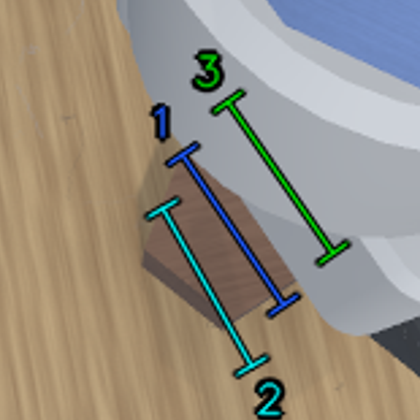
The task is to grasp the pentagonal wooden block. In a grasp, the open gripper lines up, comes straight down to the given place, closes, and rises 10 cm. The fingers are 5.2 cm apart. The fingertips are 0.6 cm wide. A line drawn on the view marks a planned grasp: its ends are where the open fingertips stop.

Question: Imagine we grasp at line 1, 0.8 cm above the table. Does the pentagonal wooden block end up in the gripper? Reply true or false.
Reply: true
